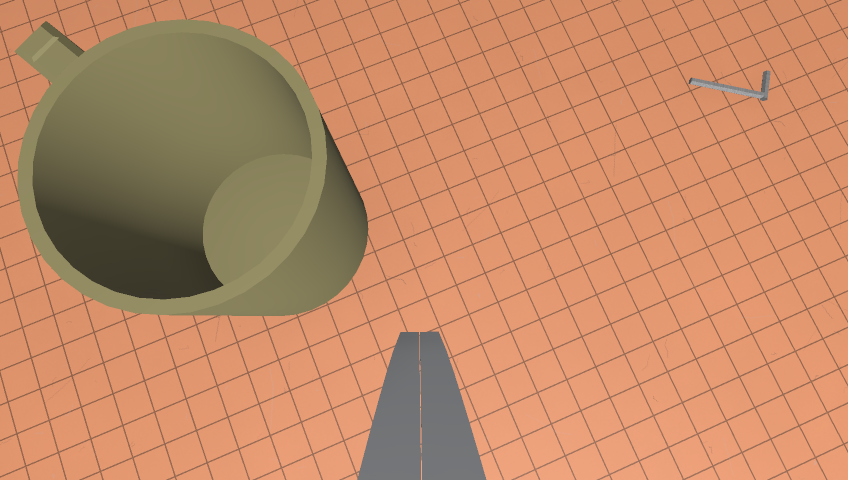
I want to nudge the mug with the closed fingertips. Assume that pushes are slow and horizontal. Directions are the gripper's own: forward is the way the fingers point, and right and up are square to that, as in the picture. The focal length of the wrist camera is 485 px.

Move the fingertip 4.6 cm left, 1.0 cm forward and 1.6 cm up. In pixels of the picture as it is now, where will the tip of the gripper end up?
[276, 283]

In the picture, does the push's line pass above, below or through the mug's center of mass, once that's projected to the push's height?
Below it

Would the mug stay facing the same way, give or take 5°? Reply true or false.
false
